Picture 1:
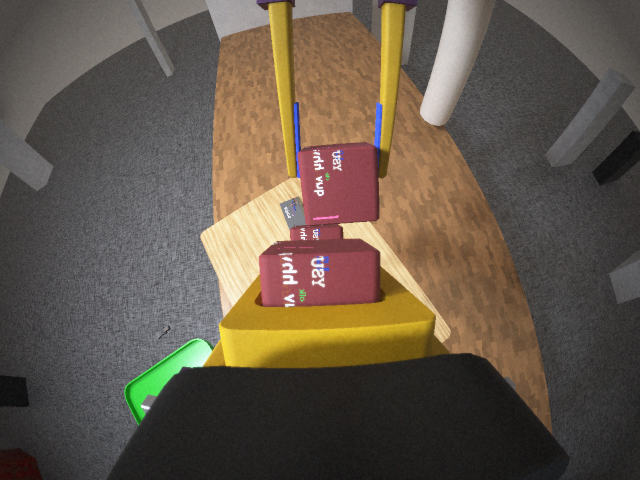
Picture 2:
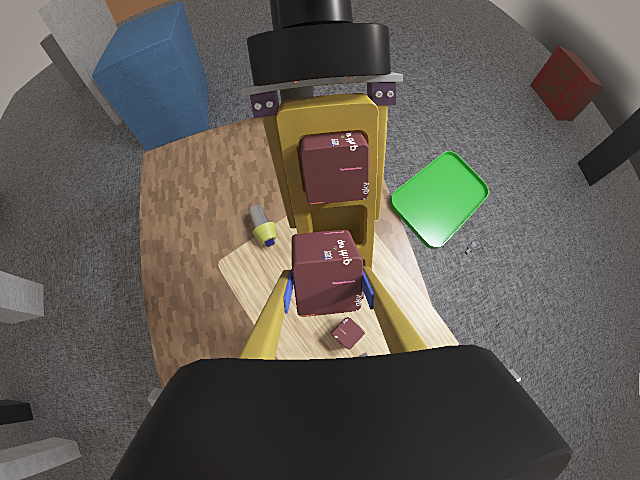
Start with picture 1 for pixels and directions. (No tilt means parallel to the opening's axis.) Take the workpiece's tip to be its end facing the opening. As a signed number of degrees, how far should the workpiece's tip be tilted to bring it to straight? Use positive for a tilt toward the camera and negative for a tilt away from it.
+17°
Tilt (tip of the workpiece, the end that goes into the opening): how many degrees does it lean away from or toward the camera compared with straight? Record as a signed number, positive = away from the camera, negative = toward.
17°
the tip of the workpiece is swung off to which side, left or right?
right
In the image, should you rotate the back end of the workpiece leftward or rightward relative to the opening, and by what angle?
Rightward, 3°
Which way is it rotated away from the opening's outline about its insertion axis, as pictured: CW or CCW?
CW
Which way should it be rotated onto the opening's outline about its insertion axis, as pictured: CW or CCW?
CCW
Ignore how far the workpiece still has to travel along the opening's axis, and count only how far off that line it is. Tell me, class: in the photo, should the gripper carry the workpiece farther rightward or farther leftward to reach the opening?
It should carry it farther leftward.
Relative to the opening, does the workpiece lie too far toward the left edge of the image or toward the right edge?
It lies too far toward the right edge.
